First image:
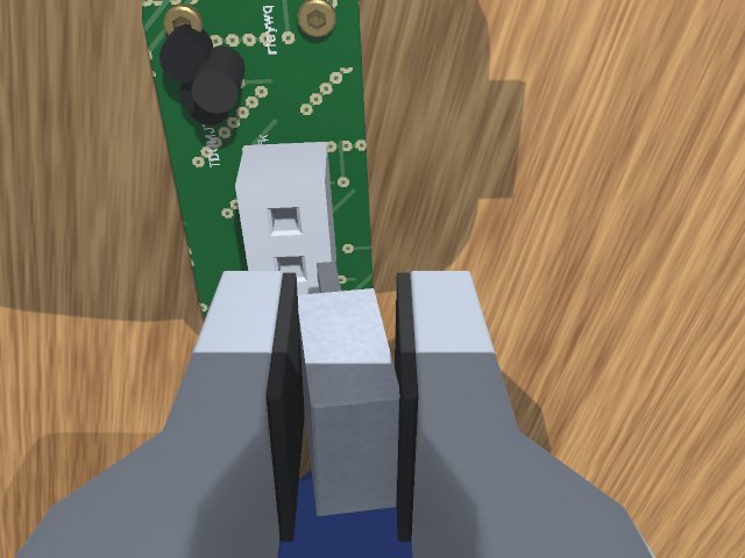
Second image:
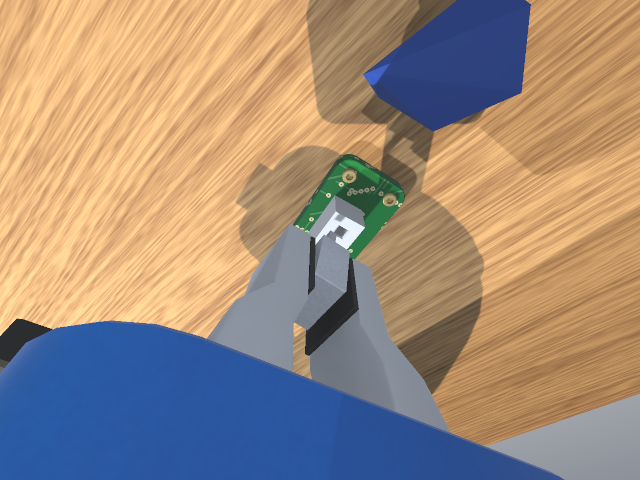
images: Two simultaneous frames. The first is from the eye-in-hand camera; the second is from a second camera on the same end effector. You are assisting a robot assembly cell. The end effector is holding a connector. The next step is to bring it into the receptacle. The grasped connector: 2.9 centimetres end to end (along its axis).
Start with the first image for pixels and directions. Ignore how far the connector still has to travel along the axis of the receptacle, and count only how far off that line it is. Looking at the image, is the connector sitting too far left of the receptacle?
No
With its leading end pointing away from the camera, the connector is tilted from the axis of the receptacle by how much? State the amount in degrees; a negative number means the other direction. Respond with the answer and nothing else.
0.9
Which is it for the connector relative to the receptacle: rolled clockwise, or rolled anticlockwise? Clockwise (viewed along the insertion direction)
Clockwise
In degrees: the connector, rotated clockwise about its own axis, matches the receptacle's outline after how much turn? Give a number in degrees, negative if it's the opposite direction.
-2.5
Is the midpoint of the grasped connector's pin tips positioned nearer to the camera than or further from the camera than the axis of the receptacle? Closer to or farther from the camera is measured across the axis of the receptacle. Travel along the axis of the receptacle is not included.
Further
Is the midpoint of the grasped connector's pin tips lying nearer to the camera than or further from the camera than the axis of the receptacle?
Further
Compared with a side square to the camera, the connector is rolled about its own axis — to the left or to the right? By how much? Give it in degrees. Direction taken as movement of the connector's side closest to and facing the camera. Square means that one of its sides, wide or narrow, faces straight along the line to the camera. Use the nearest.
Right, 6.5°
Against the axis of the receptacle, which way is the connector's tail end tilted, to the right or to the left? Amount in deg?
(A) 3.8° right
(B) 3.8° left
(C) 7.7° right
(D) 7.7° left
C
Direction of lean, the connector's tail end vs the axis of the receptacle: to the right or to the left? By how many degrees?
Right, 7.7°
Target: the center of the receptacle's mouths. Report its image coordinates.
(287, 246)
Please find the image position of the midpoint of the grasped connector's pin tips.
(327, 294)
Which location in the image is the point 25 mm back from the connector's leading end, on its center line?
(352, 432)
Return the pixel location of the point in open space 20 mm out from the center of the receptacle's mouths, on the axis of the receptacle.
(276, 339)
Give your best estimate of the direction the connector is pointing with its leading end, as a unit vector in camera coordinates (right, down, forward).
[-0.15, -0.58, 0.80]
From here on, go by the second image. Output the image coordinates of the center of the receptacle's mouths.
(334, 240)
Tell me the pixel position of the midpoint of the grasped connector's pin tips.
(324, 243)
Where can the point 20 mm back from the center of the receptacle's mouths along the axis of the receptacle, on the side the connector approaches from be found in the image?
(336, 278)
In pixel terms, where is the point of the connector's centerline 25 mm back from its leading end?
(313, 293)
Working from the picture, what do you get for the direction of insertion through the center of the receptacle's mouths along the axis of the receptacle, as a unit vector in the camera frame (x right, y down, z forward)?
[0.01, -0.58, 0.82]
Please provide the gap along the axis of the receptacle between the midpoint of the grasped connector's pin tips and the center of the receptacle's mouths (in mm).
8.6 mm
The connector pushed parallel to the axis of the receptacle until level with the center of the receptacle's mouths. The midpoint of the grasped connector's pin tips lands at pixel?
(324, 228)
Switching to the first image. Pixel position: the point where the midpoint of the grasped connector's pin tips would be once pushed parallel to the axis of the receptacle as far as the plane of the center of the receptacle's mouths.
(328, 257)
